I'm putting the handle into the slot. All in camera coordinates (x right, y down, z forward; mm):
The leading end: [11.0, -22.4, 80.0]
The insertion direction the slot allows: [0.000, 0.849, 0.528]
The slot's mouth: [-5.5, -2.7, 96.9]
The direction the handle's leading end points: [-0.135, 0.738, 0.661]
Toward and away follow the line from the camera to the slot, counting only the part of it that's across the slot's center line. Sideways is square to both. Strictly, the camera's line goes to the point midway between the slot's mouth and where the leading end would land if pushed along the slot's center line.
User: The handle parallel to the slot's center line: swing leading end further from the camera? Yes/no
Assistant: no

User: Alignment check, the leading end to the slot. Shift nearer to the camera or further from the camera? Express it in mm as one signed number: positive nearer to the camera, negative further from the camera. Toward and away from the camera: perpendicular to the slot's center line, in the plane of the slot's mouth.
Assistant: -3

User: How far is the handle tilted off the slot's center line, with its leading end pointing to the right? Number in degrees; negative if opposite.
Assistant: -8

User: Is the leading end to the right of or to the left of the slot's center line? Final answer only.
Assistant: right
